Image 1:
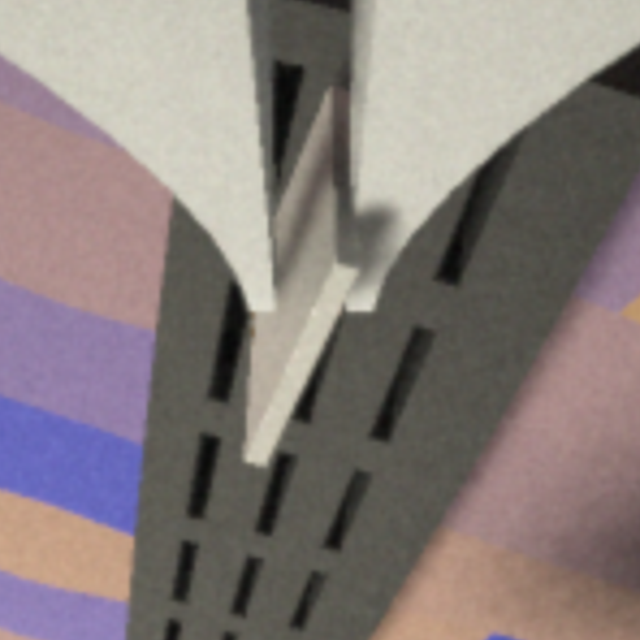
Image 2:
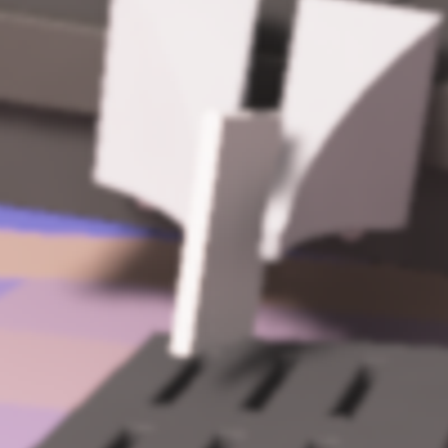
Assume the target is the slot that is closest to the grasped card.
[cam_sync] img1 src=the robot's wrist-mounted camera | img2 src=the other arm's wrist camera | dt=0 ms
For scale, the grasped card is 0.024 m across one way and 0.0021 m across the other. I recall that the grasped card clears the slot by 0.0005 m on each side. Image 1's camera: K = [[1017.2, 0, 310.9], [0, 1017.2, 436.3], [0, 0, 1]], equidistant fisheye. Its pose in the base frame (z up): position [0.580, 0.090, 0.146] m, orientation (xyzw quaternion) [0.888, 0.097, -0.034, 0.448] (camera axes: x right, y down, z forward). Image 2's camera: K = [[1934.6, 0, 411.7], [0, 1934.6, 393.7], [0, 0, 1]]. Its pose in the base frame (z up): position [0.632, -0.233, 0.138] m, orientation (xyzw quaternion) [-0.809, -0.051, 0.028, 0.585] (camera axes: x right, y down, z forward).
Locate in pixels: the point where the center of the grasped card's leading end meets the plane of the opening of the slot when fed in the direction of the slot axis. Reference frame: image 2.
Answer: (215, 375)
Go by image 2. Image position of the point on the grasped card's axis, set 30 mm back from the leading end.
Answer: (245, 128)
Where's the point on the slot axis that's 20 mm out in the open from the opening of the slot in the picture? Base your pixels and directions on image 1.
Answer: (235, 275)
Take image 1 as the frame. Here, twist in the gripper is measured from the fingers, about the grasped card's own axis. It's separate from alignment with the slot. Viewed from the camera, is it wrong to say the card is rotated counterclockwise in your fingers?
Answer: Yes
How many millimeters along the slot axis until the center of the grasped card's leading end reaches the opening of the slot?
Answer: 4.4 mm
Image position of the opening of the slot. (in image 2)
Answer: (185, 375)
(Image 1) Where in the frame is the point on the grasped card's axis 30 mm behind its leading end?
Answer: (298, 358)
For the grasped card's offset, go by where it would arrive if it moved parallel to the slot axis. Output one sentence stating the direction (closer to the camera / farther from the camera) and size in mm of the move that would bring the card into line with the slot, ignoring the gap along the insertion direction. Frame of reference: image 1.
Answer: Move it 1.3 mm farther from the camera.
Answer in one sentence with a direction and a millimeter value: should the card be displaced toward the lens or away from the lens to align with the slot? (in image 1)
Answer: It should be displaced 1.3 mm away from the lens.
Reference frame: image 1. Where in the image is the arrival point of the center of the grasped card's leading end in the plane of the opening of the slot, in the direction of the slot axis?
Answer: (306, 155)
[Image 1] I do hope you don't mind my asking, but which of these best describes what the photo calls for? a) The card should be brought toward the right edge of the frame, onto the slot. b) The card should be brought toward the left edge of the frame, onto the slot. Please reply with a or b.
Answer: b
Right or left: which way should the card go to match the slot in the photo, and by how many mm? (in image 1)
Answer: Left, 3.9 mm
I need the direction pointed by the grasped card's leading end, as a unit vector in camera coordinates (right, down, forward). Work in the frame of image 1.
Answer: [0.00, -0.71, 0.70]
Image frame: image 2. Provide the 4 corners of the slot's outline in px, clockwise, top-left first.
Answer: (199, 349), (219, 350), (170, 404), (148, 403)
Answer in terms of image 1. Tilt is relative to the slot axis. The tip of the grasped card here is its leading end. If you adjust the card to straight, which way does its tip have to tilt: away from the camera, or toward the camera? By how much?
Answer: Toward the camera, 9 degrees
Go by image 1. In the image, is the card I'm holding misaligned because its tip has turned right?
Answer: No
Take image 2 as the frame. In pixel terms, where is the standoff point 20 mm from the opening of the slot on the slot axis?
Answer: (182, 235)
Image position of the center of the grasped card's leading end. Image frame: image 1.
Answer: (300, 179)
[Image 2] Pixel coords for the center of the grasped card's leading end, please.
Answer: (214, 344)
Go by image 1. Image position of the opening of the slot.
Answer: (270, 154)
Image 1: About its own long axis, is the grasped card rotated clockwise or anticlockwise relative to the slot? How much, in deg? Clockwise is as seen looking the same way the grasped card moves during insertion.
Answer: clockwise, 8°
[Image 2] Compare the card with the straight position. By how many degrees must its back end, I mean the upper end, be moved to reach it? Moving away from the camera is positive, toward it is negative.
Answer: -7°
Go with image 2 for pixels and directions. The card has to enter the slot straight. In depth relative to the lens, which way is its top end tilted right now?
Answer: Away from the lens
